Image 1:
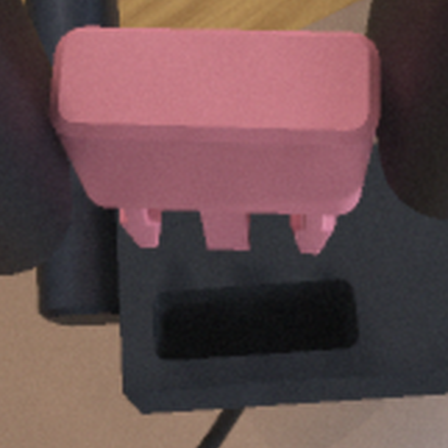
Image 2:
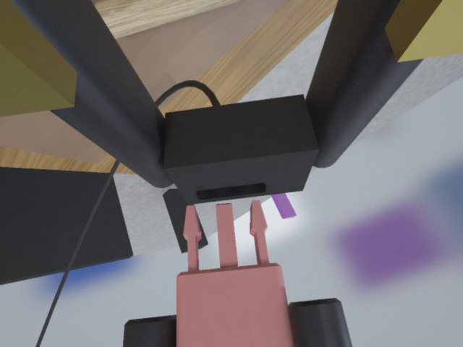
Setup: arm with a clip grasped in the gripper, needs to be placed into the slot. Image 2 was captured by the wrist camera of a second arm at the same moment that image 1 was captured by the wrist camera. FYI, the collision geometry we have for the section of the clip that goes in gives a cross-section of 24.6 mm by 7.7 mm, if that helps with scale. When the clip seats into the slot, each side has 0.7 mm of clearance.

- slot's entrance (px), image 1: (254, 319)
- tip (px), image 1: (229, 220)
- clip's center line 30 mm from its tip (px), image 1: (218, 122)
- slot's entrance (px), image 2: (230, 191)
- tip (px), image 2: (223, 207)
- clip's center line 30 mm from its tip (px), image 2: (233, 315)
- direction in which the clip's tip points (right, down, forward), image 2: [-0.10, -0.89, 0.45]
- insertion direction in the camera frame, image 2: [-0.10, -0.89, 0.45]
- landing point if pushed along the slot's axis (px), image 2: (221, 180)
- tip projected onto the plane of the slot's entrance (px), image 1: (232, 242)
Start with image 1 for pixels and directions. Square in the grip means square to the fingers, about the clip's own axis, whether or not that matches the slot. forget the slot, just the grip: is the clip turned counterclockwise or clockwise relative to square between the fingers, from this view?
clockwise
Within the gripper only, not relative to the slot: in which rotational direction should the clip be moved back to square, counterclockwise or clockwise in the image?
Counterclockwise
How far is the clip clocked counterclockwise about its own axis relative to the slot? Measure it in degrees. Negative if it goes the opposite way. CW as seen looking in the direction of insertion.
-7
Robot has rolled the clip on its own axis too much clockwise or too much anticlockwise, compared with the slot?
clockwise
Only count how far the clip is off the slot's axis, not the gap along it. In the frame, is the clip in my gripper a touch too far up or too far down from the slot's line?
up
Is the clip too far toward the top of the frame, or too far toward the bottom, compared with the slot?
Too far toward the top
